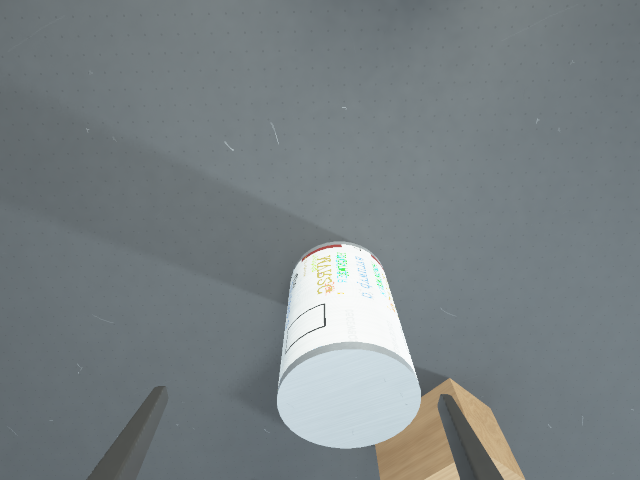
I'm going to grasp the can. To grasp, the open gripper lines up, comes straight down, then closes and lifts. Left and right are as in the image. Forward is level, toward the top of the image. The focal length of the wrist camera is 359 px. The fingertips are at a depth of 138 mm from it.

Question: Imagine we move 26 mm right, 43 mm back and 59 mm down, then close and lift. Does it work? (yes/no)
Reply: yes

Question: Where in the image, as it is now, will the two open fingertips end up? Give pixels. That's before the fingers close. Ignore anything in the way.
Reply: [264, 358] and [441, 364]

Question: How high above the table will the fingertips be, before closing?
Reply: 82 mm

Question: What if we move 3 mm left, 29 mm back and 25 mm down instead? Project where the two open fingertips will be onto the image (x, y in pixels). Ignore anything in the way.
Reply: [192, 390] and [407, 395]

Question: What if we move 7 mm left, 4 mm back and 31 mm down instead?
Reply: [179, 342] and [402, 349]

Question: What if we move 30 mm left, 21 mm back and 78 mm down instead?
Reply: [172, 308] and [345, 314]
